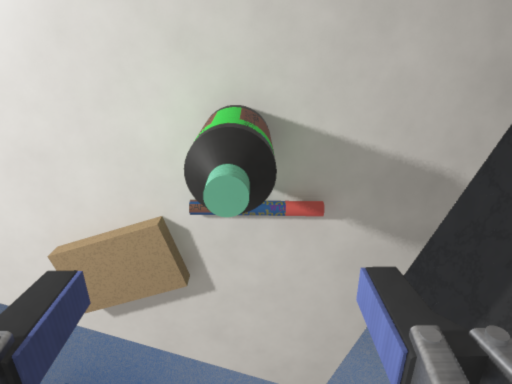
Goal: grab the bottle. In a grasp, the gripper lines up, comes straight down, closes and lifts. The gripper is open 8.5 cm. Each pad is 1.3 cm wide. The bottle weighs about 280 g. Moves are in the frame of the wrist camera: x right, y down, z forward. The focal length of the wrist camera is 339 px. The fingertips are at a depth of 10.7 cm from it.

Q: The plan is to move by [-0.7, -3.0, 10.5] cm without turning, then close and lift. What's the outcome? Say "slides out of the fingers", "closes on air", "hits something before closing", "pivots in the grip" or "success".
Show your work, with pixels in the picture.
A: Open fingertips: [159, 191] and [296, 190]
Their height above the table: 13.6 cm
Way in: clear.
The fingers overlap it by 0.6 cm from their tips.
Width at the pads: 2.7 cm
Once gripped, the pads press on it head-on.
Weight: about 280 g
Center of mass: [233, 156], 0.2 cm horizontally from the middle of where it's gripped
The pads can hold that.
Answer: success

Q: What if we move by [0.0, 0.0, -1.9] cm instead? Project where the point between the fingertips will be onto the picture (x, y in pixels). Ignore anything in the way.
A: [215, 307]

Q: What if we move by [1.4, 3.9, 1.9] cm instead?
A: [265, 377]
